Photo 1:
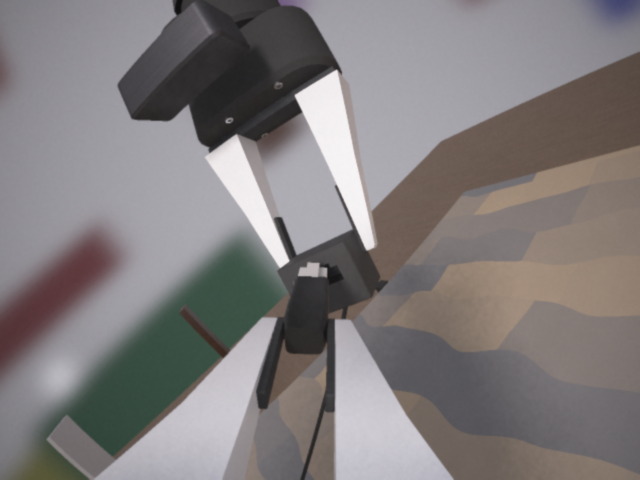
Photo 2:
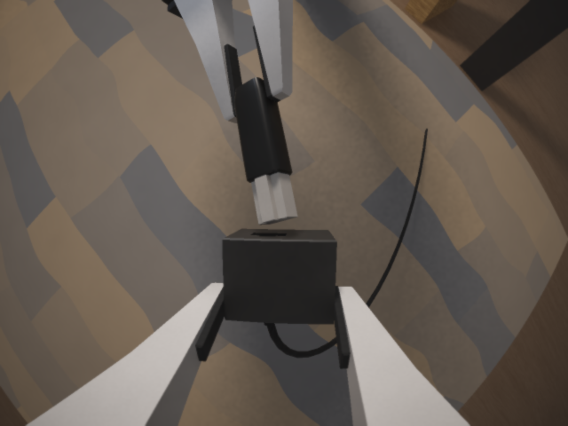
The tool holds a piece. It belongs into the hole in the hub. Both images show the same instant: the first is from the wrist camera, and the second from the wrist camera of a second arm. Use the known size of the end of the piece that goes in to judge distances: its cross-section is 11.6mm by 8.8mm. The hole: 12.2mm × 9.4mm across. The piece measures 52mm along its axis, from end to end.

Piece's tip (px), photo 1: (313, 274)
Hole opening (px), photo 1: (328, 276)
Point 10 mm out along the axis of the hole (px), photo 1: (322, 284)
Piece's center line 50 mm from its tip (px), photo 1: (304, 338)
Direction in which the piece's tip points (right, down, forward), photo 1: [0.03, -0.26, 0.96]
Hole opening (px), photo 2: (268, 234)
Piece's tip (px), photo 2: (278, 221)
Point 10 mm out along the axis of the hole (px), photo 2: (269, 205)
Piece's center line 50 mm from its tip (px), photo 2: (253, 90)
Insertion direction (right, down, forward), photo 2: [-0.01, 1.00, 0.03]
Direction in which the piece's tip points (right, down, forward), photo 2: [0.19, 0.97, -0.15]
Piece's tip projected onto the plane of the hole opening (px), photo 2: (278, 236)
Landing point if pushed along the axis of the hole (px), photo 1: (317, 270)
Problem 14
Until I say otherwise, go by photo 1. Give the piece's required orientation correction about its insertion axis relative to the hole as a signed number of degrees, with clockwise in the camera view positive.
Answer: -29°
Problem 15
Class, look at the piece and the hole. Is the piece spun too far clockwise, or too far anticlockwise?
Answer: clockwise
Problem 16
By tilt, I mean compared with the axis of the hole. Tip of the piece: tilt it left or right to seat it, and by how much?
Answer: Right by 15°
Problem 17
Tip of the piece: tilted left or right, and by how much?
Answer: Left by 15°
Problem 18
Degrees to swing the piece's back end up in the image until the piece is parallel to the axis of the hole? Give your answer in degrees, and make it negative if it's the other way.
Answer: +3
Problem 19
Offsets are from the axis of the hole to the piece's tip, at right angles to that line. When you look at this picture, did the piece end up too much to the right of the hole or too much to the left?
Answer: left
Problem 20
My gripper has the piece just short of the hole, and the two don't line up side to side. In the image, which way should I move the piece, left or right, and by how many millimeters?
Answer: Right, 5.4 mm
